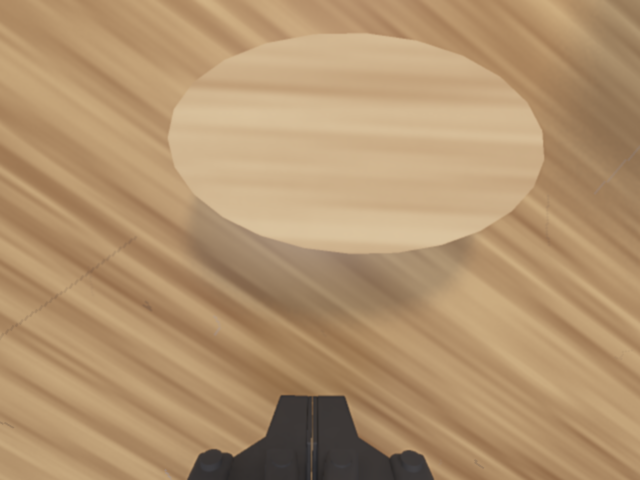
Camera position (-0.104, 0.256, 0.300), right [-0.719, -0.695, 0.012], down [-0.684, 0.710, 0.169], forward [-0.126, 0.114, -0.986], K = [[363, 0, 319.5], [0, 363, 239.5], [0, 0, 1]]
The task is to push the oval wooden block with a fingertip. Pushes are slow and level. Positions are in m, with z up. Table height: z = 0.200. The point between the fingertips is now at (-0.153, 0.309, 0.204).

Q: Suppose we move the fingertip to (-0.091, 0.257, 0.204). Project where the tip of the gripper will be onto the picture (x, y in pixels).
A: (278, 142)

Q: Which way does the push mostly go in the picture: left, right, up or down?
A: up

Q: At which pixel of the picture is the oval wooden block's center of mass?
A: (352, 152)

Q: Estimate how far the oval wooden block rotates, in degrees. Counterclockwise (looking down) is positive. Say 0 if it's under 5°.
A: -22
